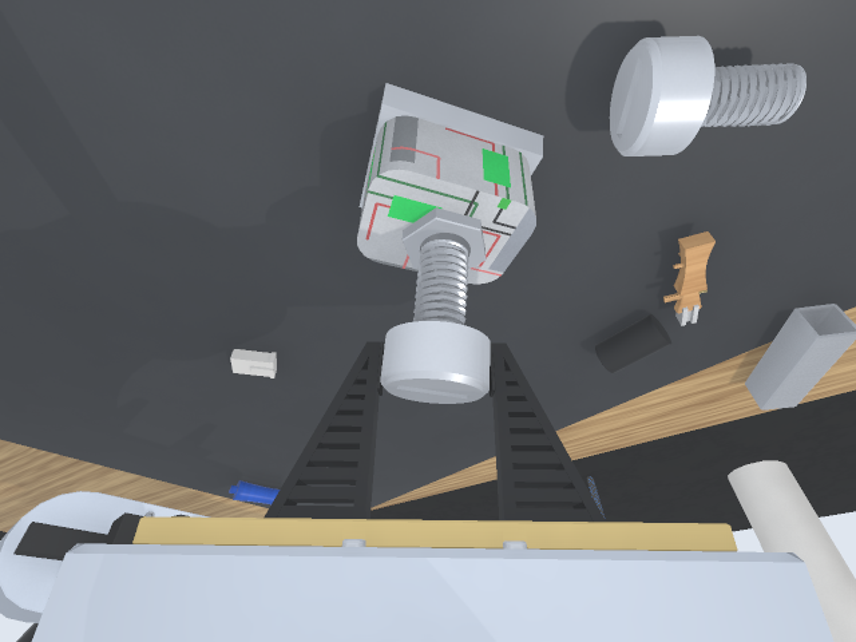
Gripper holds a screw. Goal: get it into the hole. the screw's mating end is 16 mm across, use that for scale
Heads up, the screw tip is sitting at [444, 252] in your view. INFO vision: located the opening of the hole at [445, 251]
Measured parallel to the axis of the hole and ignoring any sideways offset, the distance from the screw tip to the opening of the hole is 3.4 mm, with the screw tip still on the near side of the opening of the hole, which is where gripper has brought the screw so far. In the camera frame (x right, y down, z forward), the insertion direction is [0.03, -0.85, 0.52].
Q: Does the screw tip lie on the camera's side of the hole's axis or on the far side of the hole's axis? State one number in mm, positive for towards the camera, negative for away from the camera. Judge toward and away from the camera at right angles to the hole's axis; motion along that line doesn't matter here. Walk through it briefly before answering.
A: Tip at [444, 252], hole at [445, 251]
Gap along the axis ≈ 3.4 mm
Pushed straight in, it lands at [444, 244]
Its miss has a component of 6.6 px towards the camera
Scale that way ≈ 2.11 px/mm
Offset = 6.6 / 2.11 = 3.1 mm
Answer: 3.1

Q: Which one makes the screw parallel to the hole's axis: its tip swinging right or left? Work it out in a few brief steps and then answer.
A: Tip at [444, 252]
30 mm back along its center line: [438, 339]
If it were straight, that would be at [442, 332]
The difference has a component of 4.5 px left
At about 3.48 px/mm, that's 4.5 / 3.48 = 1.3 mm
Its rear end leans asin(1.3 / 30) = 2° that way, so its tip points right
Answer: left

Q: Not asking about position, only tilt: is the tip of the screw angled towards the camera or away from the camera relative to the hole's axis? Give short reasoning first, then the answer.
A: If it were straight, the screw would be seen about 48° from end-on
It's seen about 57° from end-on
Its rear end leans 57 - 48 = 9° away from the camera, so its tip points towards the camera
Answer: towards

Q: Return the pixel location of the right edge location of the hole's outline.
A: [470, 251]

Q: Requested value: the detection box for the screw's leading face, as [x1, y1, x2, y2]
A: [422, 239, 467, 264]

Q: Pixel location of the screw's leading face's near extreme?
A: [444, 239]

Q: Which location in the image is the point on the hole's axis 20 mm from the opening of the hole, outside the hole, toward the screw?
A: [444, 300]

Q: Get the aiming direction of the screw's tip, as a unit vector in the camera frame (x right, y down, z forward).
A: [0.07, -0.92, 0.38]

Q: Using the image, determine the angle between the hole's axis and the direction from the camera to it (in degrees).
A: 48 degrees

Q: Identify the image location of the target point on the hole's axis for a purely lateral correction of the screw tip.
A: [444, 259]
